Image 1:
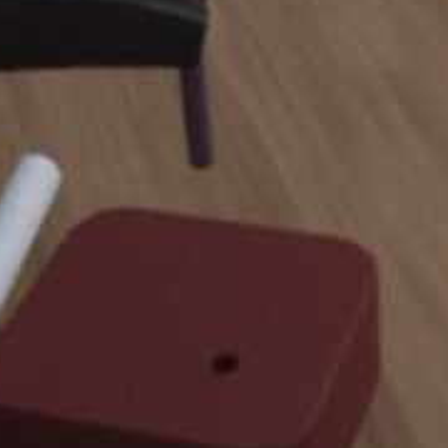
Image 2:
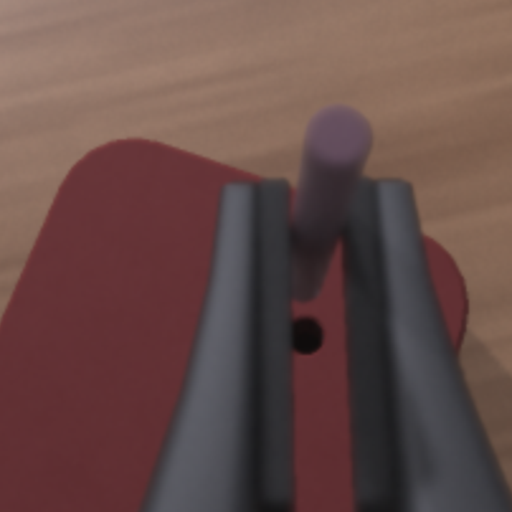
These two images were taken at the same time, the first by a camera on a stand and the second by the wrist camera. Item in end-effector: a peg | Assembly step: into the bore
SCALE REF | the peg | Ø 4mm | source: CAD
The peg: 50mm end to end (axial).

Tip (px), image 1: (201, 162)
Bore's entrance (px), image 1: (223, 363)
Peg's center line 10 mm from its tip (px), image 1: (196, 108)
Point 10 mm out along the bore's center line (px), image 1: (218, 318)
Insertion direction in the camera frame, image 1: [0.05, 0.73, 0.68]
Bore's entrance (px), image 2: (305, 336)
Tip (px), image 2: (302, 283)
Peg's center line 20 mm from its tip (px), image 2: (313, 240)
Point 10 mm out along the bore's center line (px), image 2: (305, 325)
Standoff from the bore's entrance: 0.0405 m
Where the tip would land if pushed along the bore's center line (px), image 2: (303, 337)
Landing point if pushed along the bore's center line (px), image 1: (222, 362)

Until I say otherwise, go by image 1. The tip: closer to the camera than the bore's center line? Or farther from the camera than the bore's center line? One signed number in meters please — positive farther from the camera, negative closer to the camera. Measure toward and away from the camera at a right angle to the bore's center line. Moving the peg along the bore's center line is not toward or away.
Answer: +0.0004

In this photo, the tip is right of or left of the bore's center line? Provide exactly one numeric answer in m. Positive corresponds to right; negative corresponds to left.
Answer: -0.0001

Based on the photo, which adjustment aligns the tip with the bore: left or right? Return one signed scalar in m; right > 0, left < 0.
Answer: +0.0001

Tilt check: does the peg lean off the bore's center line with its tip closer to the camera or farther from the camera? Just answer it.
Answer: Farther

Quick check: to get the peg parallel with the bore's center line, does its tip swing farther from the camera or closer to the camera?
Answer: Closer
